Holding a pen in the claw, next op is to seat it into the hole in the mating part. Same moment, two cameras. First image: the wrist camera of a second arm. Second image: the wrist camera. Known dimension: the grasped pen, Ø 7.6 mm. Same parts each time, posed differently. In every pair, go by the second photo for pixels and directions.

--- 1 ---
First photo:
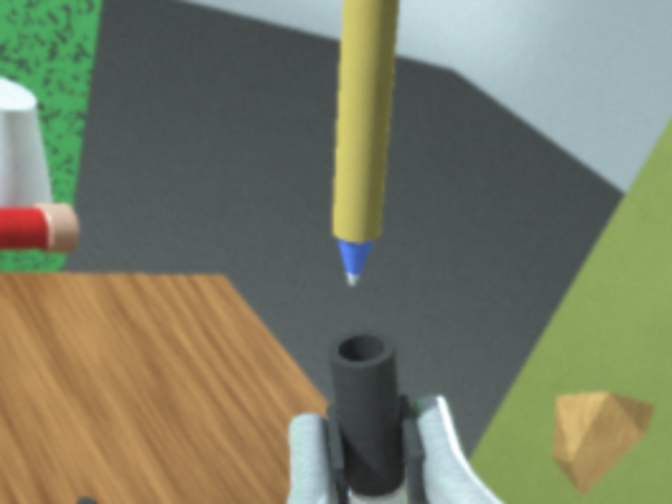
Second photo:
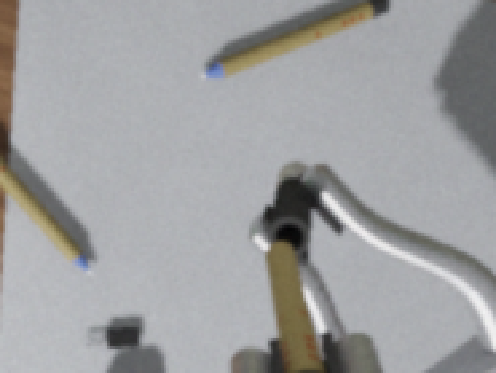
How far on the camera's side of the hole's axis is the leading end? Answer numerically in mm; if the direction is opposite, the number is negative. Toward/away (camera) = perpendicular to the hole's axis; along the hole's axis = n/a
2.3
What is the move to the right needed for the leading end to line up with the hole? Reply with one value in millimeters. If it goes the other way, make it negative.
2.9
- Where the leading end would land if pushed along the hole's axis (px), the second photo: (280,228)

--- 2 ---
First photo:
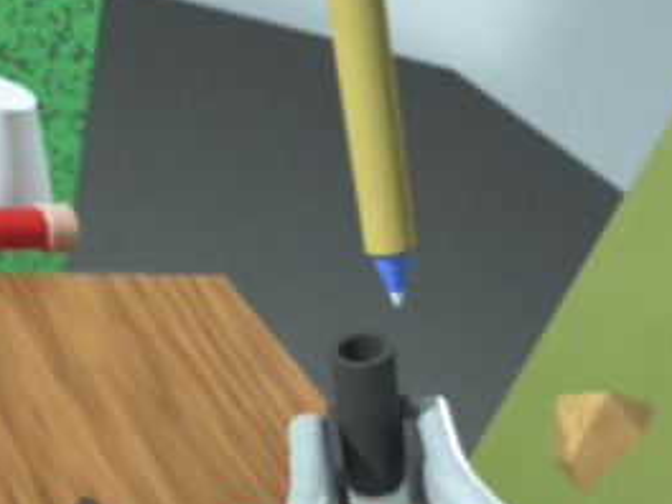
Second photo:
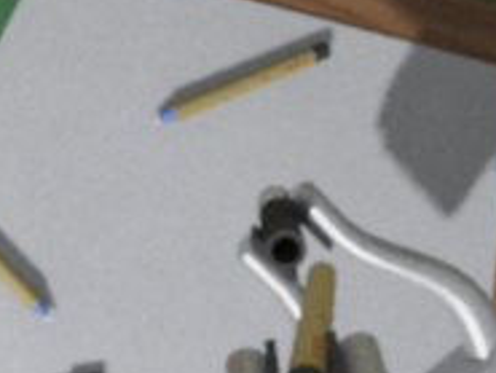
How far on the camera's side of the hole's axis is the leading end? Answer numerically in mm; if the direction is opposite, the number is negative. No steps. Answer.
-2.7
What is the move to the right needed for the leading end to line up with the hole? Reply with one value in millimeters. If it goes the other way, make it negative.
-8.6
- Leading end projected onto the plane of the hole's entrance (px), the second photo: (318,251)

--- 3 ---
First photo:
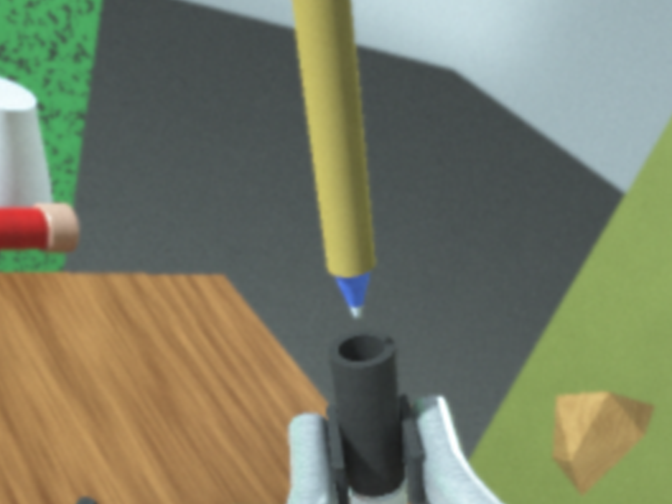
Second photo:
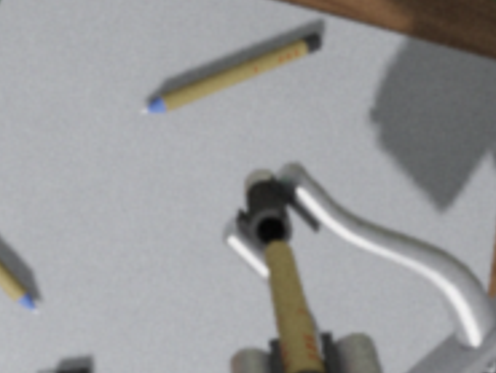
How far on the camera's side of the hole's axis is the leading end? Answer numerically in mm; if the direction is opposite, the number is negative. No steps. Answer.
-1.3
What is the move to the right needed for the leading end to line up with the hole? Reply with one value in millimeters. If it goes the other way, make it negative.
-0.6
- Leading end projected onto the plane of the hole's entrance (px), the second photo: (274,235)

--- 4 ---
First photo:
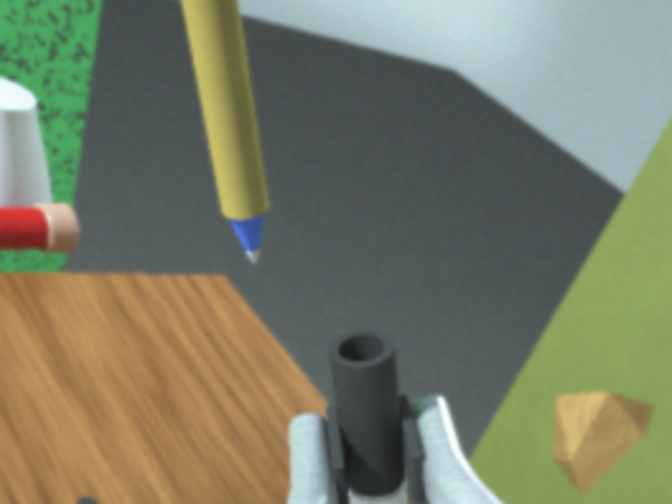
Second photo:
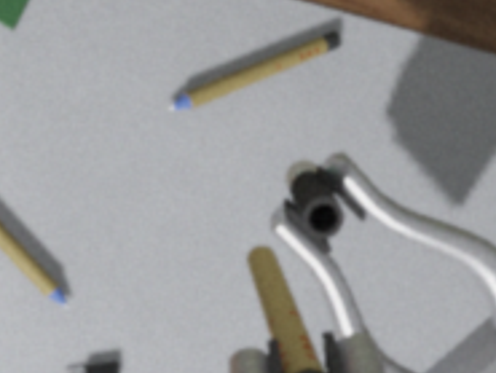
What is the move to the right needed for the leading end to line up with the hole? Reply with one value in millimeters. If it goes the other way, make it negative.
19.1
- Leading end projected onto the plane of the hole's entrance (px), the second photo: (253,232)

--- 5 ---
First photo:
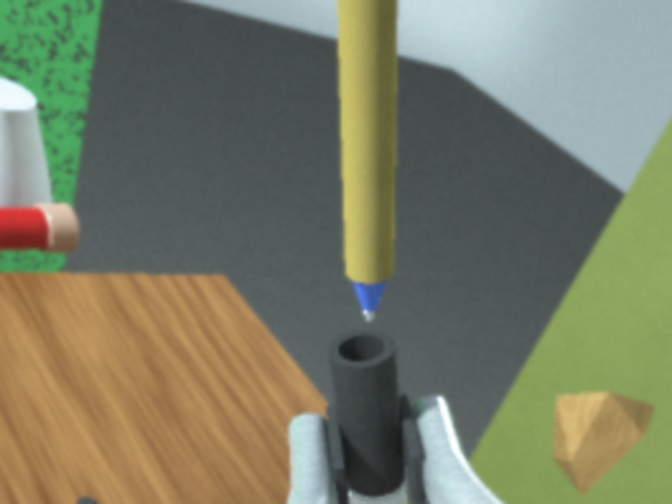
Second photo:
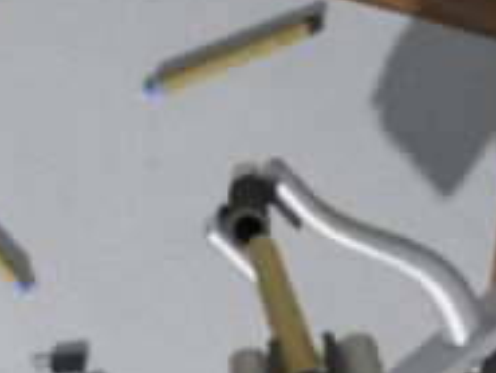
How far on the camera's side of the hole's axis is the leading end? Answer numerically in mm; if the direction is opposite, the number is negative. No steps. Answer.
0.3
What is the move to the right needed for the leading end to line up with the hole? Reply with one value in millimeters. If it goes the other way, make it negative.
-2.3
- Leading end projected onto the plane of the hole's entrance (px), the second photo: (257,228)
